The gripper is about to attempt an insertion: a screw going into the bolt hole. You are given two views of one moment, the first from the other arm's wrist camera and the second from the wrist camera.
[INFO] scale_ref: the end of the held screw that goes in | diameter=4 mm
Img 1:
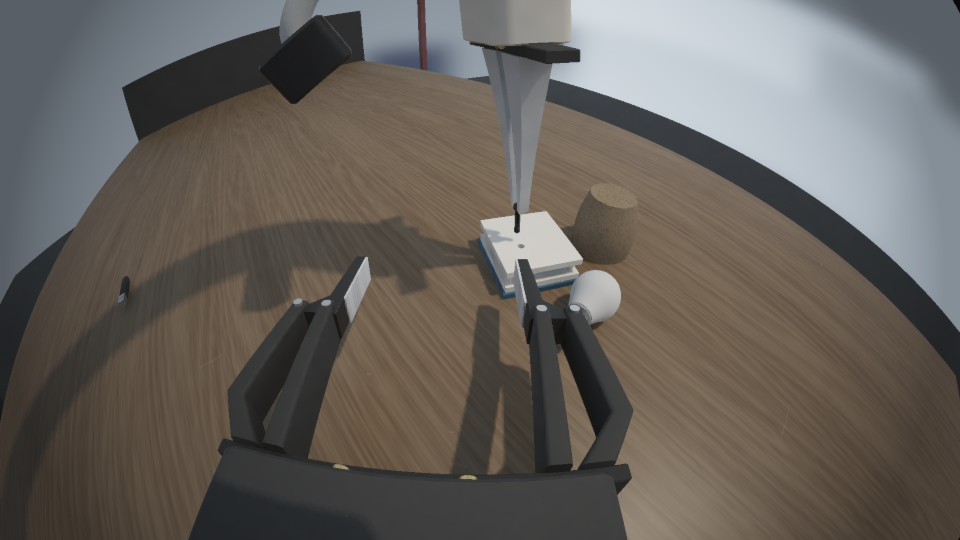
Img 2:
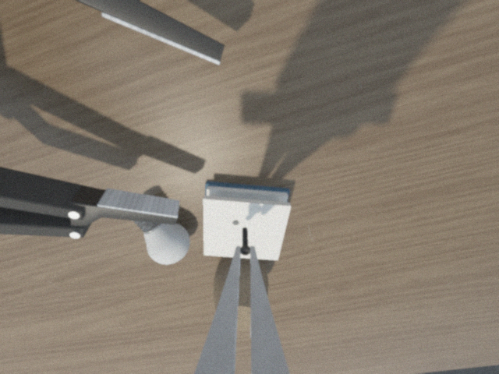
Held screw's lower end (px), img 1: (516, 231)
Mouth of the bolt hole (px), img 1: (521, 246)
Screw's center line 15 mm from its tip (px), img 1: (517, 213)
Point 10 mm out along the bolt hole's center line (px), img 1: (522, 234)
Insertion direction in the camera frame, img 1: [0.00, 0.73, 0.68]
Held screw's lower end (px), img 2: (244, 229)
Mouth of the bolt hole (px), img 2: (235, 222)
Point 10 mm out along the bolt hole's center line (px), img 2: (235, 232)
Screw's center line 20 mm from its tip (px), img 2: (245, 250)
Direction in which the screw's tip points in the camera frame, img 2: [-0.04, -0.48, 0.87]
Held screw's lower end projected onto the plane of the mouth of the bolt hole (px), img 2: (245, 221)
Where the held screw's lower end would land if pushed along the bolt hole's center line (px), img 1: (516, 240)
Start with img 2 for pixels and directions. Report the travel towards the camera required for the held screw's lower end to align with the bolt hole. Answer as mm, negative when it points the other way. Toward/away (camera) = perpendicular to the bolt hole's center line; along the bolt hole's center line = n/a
-1.1
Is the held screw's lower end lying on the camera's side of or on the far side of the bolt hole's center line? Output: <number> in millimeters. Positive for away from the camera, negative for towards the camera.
-1.1
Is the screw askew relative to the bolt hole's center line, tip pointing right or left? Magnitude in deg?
Left, 2.1°
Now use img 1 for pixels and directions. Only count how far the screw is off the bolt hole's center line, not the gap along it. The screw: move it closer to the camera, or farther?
Closer
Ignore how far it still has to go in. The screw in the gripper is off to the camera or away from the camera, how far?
Away from the camera, 5.4 mm.
